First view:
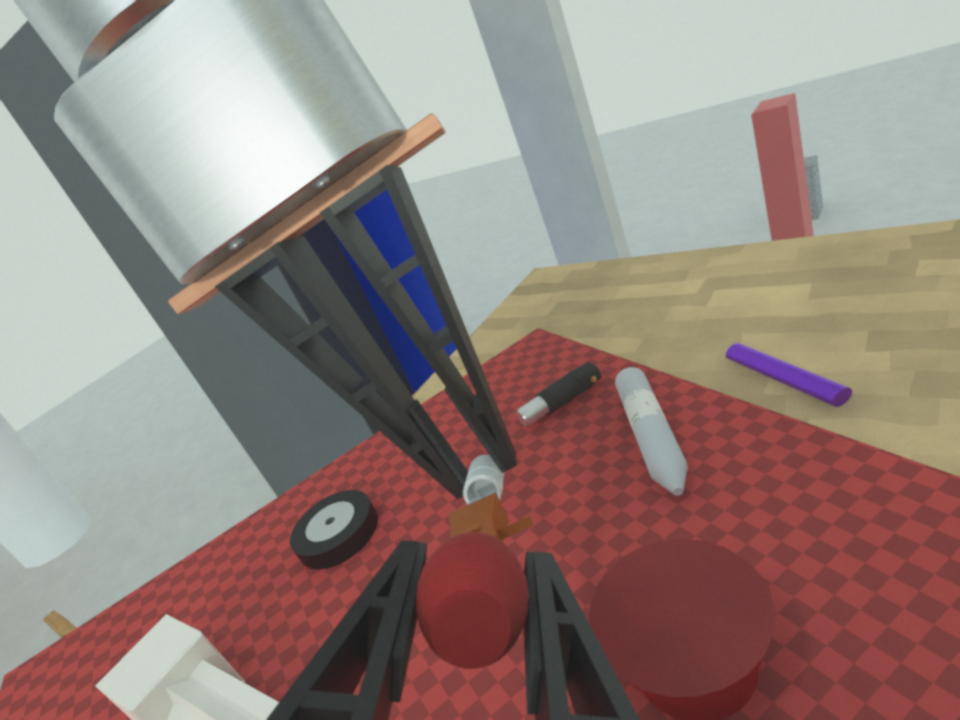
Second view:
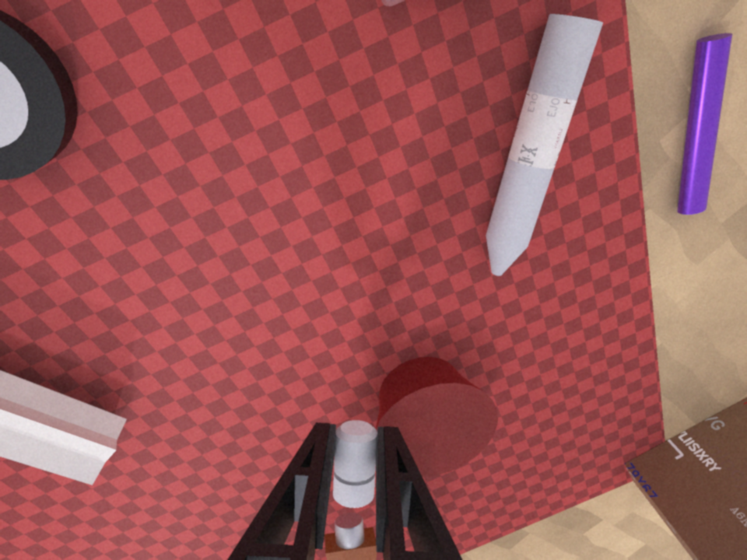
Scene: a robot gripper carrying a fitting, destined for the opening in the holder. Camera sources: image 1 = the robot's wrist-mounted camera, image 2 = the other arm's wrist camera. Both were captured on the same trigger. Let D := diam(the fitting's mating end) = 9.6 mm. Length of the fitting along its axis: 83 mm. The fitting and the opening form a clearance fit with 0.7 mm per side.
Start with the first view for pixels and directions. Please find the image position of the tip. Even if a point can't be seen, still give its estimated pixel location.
[479, 511]

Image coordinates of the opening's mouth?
[482, 493]

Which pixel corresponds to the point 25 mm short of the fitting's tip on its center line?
[477, 535]

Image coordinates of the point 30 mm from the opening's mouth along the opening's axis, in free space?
[475, 532]

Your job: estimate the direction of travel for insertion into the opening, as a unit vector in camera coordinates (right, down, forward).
[0.08, -0.17, 0.98]

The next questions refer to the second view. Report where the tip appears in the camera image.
[348, 520]

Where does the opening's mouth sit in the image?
[353, 495]

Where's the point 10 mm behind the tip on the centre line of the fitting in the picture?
[350, 548]

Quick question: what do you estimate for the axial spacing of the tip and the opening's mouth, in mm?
10

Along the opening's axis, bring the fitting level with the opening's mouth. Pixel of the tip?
[349, 492]

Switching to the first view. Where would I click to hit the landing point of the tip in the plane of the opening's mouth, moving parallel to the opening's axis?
[481, 498]

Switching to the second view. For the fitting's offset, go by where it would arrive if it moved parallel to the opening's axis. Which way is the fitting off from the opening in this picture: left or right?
left

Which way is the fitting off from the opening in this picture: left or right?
left

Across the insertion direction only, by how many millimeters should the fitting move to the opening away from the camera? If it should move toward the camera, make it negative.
-1 mm

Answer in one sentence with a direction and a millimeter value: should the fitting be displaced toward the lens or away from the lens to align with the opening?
It should be displaced 1 mm toward the lens.

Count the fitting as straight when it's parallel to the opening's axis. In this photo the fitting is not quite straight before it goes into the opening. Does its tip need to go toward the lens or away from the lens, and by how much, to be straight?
Toward the lens, 5°

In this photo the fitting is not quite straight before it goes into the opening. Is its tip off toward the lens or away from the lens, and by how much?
Away from the lens, 5°

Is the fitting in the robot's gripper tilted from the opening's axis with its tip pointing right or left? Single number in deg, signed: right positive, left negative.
-7

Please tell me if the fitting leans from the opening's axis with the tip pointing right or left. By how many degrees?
7 deg left
